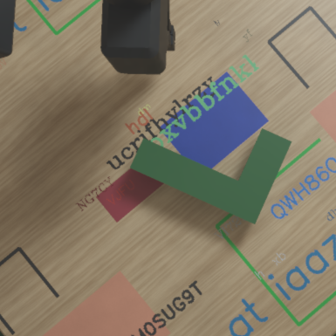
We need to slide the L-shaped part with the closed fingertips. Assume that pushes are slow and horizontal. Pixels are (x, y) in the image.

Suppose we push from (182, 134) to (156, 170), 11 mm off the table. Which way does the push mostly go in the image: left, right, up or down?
down

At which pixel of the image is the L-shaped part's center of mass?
(218, 176)

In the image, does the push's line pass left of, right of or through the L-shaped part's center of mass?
Left of it

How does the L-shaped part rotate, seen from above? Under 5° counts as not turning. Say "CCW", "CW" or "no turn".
CCW
